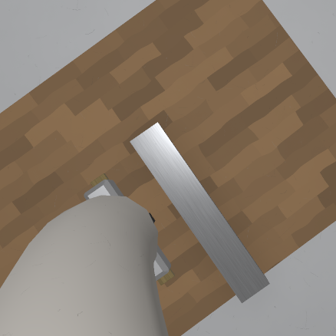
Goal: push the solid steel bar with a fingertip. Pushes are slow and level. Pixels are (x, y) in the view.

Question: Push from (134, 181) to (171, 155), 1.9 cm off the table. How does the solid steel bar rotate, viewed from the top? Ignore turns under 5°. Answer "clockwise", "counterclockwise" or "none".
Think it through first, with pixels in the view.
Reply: In the view, it goes mostly right.
The center of mass is at (199, 211).
The push's line passes above the center of mass.
Pushing right, above the center of mass, turns it clockwise.
Answer: clockwise
